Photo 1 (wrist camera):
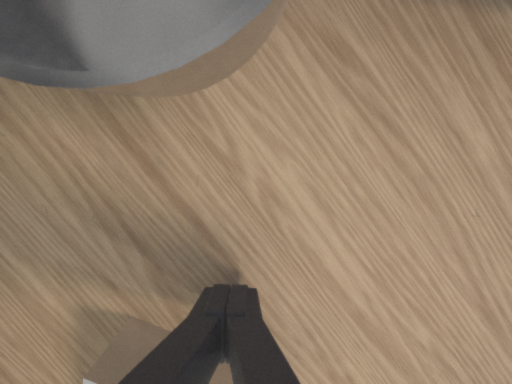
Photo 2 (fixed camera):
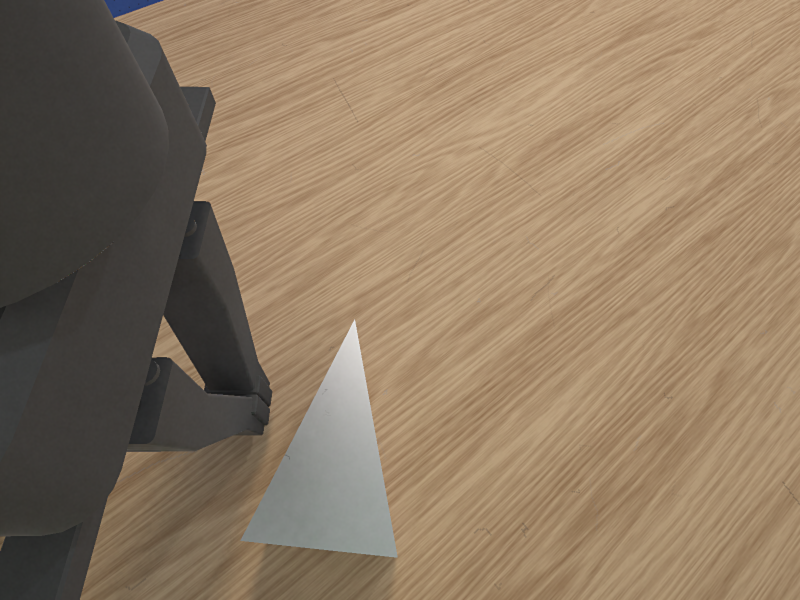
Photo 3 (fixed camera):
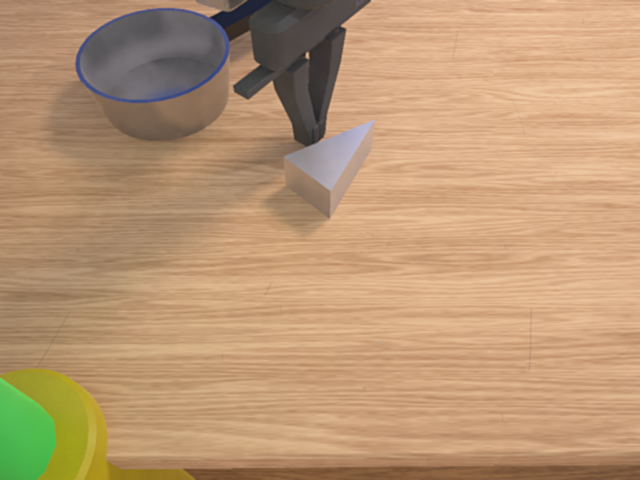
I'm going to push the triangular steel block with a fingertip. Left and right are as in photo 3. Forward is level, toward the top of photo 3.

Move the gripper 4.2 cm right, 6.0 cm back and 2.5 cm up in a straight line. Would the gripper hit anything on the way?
Yes
